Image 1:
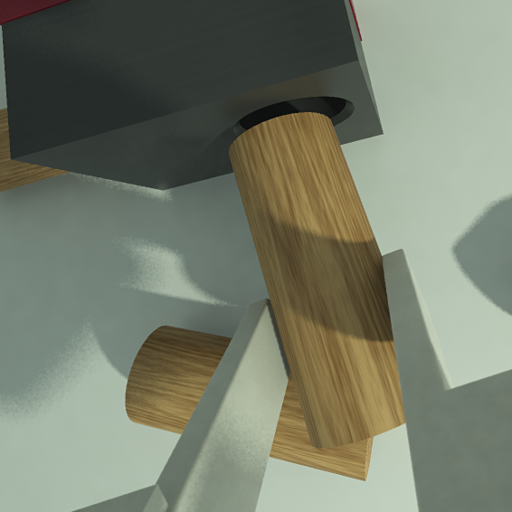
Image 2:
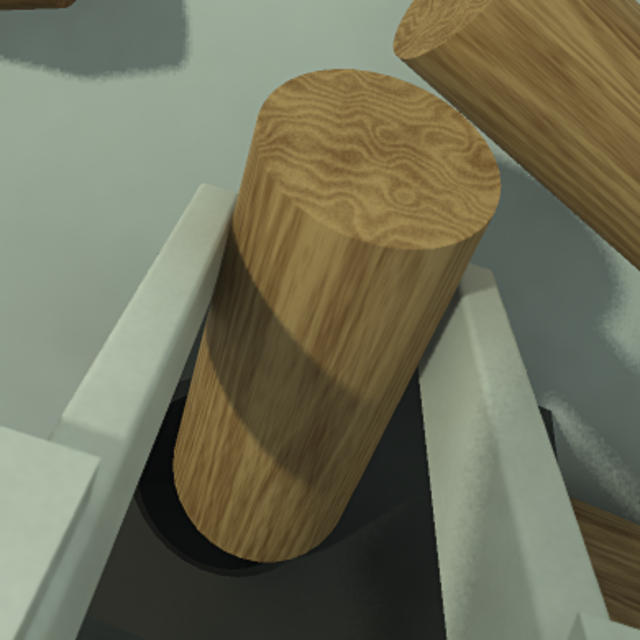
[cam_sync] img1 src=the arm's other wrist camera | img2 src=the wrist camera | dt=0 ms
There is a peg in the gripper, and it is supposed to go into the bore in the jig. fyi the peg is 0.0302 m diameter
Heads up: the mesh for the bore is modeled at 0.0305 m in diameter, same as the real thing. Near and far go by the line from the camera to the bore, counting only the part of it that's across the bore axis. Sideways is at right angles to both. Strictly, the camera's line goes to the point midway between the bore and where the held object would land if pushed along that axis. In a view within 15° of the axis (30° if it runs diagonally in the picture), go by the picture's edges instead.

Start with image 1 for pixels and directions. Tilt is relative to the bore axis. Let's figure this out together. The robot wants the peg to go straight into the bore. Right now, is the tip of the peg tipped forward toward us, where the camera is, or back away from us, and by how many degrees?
Back away from us, 7 degrees.
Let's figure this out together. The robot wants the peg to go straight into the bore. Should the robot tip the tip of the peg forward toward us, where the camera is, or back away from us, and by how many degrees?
Forward toward us, 7 degrees.
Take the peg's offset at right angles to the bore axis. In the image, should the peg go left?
No
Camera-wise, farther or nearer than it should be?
Farther
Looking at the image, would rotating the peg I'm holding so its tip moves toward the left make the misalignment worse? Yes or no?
Yes
